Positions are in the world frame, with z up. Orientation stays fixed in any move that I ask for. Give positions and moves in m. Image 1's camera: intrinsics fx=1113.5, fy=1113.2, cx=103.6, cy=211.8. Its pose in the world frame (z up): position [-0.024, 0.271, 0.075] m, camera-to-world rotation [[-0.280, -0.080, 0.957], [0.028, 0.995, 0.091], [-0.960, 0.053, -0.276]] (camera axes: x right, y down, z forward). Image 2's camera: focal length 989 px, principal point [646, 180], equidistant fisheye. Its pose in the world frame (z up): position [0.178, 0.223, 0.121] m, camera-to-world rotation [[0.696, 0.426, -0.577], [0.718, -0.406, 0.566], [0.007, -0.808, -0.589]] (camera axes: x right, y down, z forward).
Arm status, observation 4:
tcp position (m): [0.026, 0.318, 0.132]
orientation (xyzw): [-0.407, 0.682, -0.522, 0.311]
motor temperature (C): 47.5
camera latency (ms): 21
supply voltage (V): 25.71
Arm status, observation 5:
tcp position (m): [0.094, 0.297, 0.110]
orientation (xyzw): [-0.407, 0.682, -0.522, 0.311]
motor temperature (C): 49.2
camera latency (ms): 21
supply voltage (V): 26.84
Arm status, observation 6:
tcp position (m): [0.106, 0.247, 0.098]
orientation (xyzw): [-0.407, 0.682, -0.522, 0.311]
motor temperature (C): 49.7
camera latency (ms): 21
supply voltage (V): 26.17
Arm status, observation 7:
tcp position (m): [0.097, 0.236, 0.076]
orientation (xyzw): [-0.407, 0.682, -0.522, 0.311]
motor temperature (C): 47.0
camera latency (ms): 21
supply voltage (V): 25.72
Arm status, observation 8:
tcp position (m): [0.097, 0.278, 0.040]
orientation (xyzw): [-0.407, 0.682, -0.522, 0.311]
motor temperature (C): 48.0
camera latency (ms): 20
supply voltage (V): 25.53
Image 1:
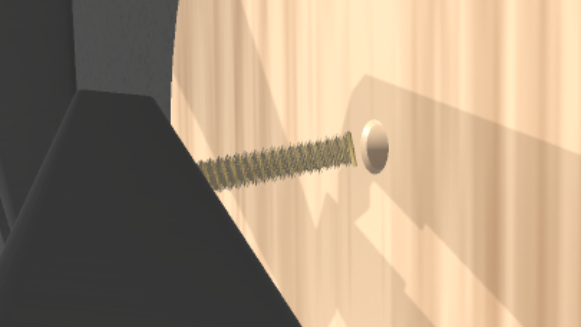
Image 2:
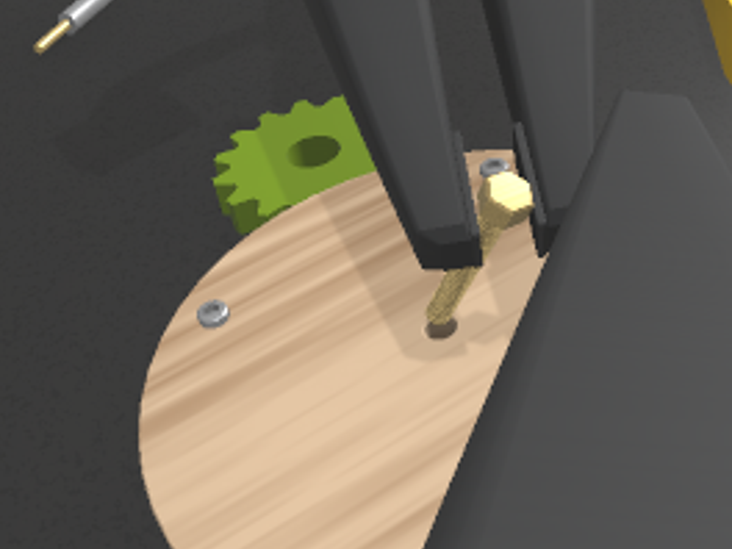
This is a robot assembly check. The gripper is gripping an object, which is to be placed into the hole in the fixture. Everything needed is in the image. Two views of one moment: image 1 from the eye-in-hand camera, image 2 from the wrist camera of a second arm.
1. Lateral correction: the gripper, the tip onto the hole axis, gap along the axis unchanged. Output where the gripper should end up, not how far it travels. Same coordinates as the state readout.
[0.097, 0.278, 0.040]
